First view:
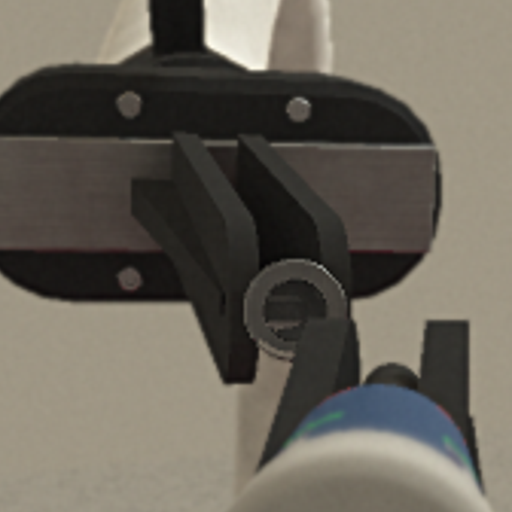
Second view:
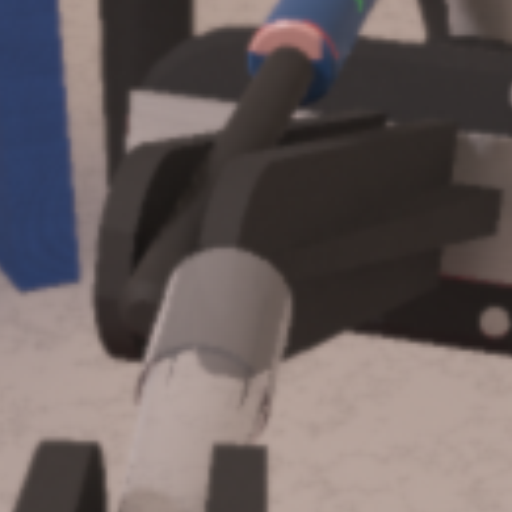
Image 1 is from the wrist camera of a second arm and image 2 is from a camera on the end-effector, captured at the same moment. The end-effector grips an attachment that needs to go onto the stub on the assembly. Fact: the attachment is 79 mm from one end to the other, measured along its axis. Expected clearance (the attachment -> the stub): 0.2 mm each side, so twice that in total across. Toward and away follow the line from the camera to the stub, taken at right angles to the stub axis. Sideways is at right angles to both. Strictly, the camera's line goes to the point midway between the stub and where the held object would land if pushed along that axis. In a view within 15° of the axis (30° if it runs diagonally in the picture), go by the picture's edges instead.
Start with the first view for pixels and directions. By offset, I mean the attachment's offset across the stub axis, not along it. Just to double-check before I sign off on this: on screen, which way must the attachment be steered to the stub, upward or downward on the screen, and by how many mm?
Downward, 8.1 mm

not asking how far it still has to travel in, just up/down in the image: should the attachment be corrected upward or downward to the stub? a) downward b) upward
a

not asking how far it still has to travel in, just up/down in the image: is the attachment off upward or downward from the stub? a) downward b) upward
b

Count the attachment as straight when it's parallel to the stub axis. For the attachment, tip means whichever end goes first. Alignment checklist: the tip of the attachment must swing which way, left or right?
left

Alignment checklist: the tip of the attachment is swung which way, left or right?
right

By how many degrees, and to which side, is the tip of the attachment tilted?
6° to the right

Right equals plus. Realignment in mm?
10.3 mm

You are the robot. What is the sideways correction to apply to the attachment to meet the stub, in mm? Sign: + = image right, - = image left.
+10.3 mm
